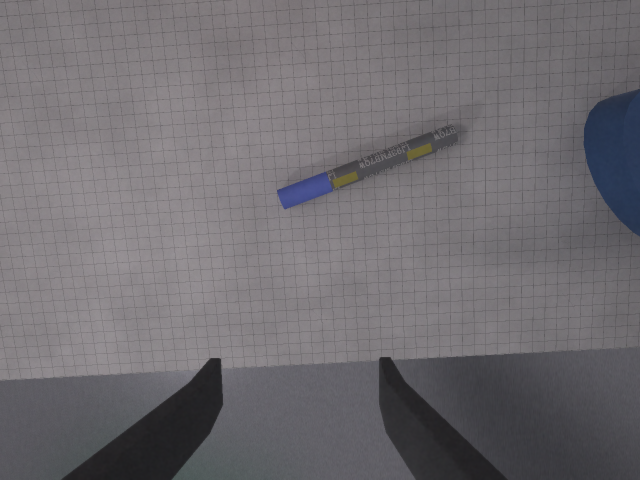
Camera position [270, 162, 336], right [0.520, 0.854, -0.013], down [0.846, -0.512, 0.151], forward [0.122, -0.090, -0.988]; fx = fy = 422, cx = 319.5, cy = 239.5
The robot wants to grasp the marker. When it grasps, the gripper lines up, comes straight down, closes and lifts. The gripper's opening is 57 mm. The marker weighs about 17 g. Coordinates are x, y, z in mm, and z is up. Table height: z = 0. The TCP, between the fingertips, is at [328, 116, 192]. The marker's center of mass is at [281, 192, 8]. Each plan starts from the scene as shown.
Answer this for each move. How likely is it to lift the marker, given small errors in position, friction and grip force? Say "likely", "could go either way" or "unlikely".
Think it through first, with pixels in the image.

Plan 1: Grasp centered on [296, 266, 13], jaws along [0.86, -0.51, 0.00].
Open fingertips: [464, 93] and [461, 172]
Their height above the table: 13 mm
Way in: clear.
The fingers overlap it by 4 mm from their tips.
They meet a corner or a slope.
That's too steep for friction to hold.
Answer: unlikely

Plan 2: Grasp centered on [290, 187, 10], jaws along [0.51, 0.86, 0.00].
Open fingertips: [329, 182] and [404, 181]
Their height above the table: 10 mm
Way in: a finger hits the marker at [329, 181].
Answer: unlikely

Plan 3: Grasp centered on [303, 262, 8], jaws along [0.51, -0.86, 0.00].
Open fingertips: [442, 177] and [481, 109]
Their height above the table: 8 mm
Way in: clear.
The fingers overlap it by 8 mm from their tips.
They only catch its edge, so the first finger pushes it aside.
Answer: unlikely
